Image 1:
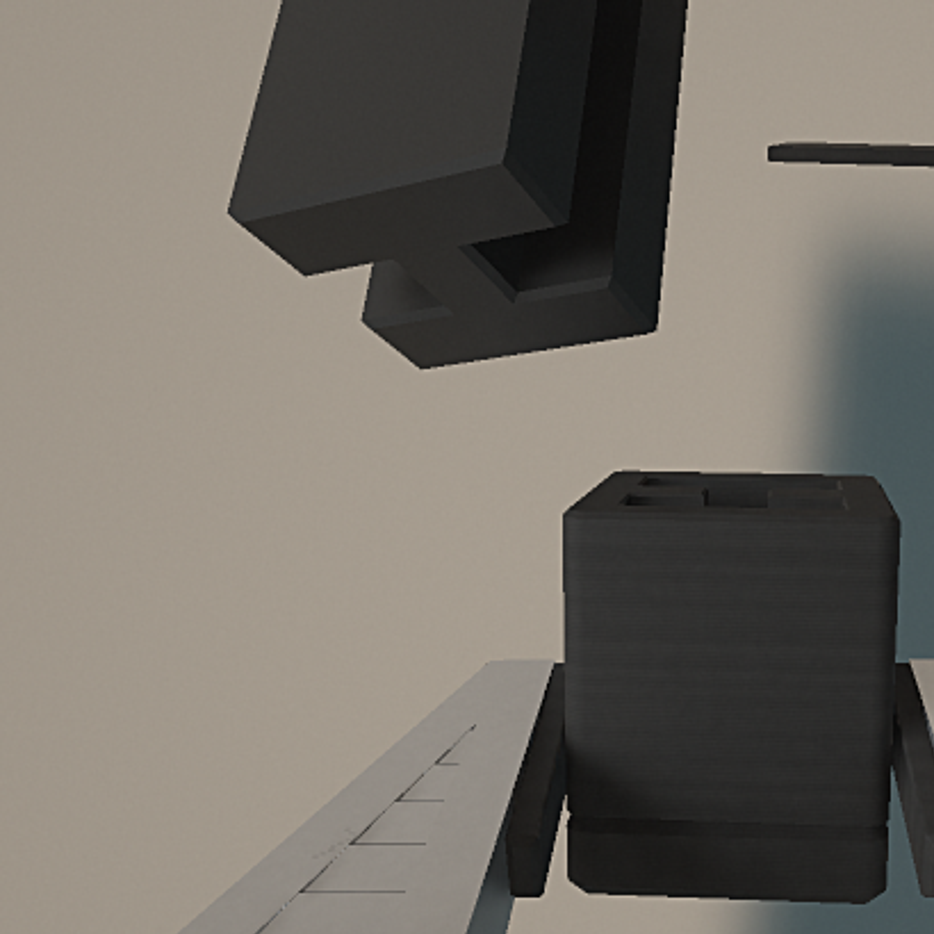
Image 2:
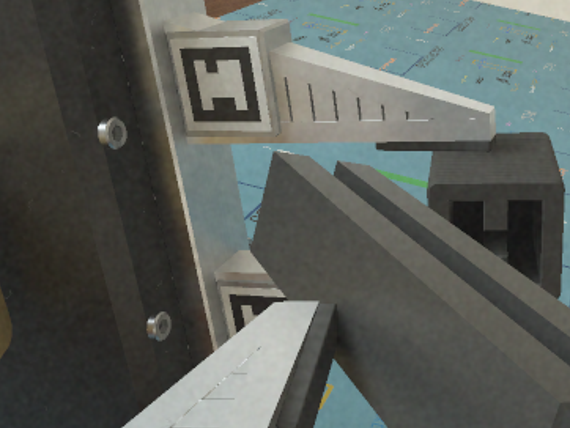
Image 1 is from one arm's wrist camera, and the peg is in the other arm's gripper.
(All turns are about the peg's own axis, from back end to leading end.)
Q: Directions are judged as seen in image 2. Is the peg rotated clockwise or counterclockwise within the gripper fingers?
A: clockwise
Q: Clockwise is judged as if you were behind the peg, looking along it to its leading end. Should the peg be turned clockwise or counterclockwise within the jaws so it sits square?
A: counterclockwise
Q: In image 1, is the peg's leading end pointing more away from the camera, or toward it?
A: toward
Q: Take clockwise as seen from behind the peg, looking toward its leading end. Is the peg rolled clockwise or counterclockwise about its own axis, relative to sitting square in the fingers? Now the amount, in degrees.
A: clockwise, 20°
